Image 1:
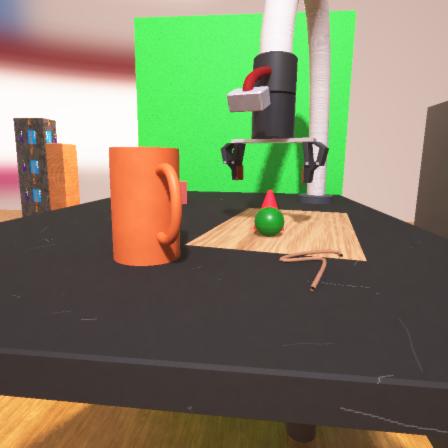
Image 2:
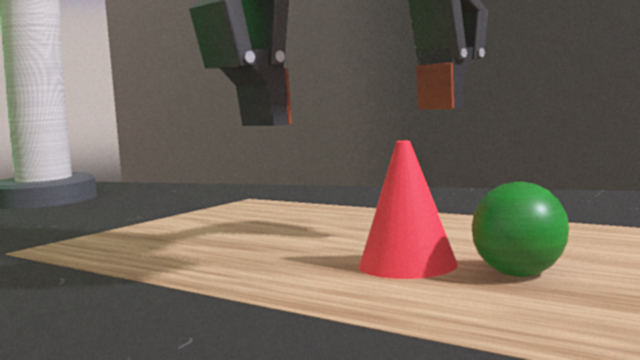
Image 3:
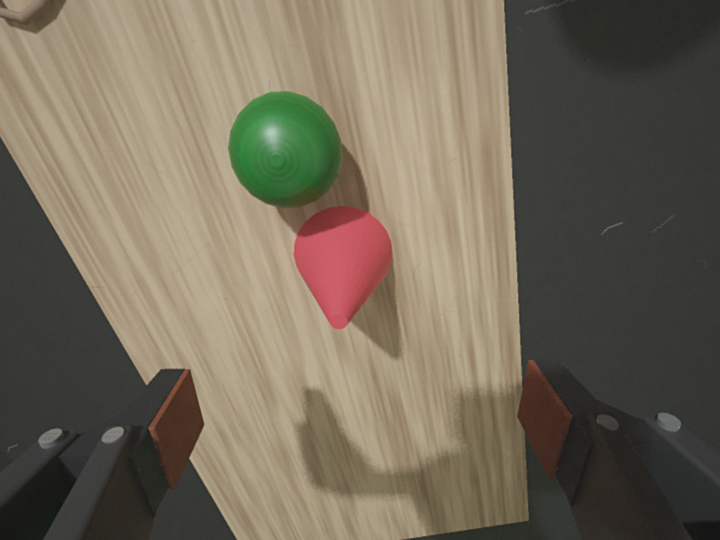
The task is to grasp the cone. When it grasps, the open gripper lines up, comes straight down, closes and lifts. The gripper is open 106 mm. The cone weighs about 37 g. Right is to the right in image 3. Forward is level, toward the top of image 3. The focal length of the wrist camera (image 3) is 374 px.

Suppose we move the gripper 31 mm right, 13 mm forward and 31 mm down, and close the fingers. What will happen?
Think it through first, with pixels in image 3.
Open fingertips: [301, 312] and [574, 305]
Their height above the table: 42 mm
Way in: clear.
The fingers overlap it by 18 mm from their tips.
Width at the pads: 17 mm
Once gripped, the pads press on it about 20° from head-on.
Weight: about 37 g
Center of mass: [342, 269], 1 mm horizontally from the middle of where it's gripped
The pads can hold that.
Answer: It's held firmly, and lifts cleanly.
